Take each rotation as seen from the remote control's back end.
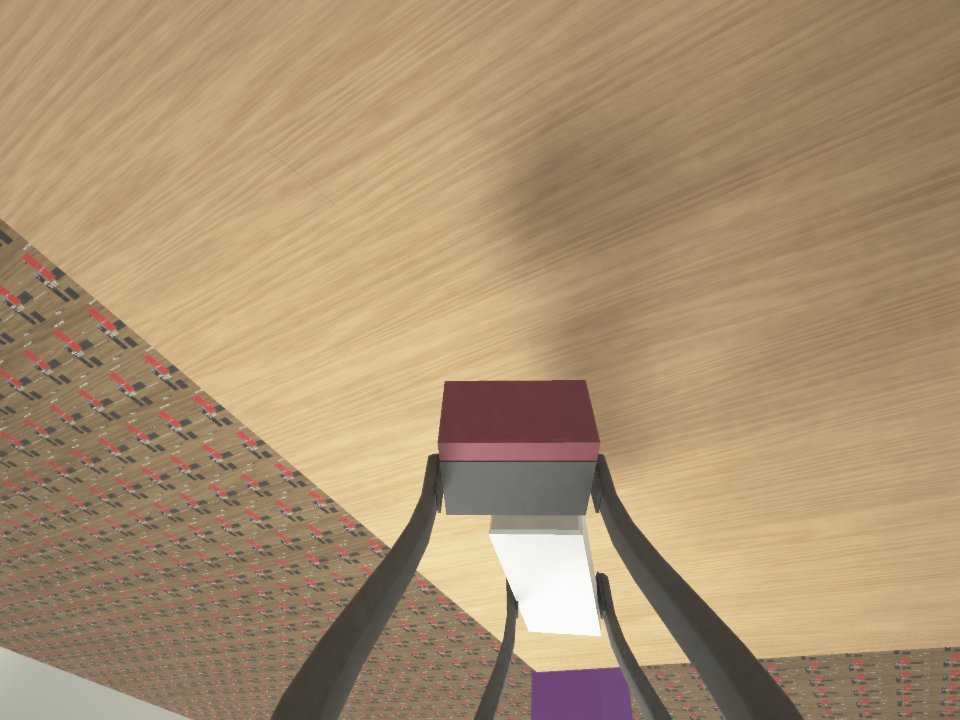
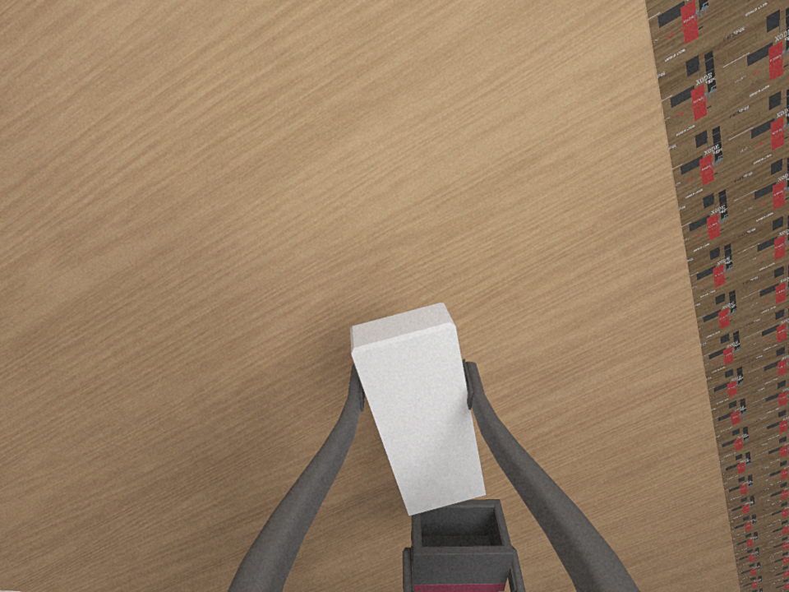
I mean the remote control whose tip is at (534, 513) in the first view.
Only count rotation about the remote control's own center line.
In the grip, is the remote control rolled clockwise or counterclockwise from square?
counterclockwise
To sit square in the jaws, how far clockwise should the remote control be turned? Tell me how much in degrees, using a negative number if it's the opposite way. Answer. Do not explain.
7
